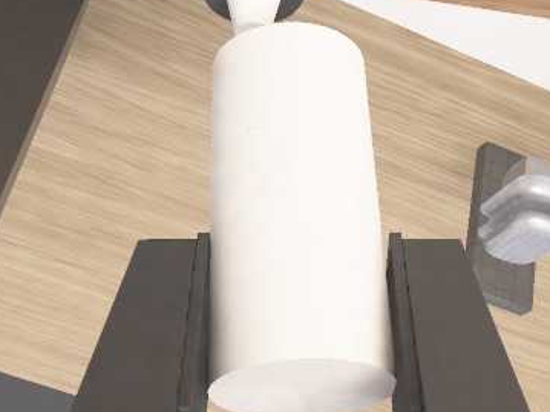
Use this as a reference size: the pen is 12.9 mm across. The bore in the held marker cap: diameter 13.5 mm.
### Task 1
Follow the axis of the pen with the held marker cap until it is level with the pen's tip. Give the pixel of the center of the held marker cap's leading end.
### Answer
(288, 40)
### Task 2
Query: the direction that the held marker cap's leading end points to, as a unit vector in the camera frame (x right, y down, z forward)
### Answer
[-0.04, -0.81, 0.59]
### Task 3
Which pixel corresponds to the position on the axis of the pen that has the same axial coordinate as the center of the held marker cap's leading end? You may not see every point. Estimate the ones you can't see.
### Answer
(251, 60)
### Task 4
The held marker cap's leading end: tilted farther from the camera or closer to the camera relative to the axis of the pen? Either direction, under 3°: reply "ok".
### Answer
ok
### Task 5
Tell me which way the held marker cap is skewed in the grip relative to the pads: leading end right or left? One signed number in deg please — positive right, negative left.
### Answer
-2
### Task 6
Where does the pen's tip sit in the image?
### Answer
(252, 33)
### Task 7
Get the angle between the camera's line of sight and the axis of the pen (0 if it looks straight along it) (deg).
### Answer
52
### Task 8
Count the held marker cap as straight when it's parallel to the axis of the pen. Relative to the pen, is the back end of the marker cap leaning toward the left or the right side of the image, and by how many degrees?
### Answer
Toward the right side, 2 degrees
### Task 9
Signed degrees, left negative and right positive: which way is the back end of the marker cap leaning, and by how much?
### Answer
+2°
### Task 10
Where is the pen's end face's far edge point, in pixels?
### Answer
(252, 43)
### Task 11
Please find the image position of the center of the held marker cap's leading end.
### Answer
(288, 68)
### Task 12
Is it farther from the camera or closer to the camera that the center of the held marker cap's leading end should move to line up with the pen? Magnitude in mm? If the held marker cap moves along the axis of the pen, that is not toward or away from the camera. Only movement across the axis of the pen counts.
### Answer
1.3 mm closer
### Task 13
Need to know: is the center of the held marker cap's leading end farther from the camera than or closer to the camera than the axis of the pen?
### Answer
farther
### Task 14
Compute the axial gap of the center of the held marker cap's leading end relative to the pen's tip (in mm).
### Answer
3.8
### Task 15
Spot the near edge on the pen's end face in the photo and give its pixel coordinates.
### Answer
(252, 22)
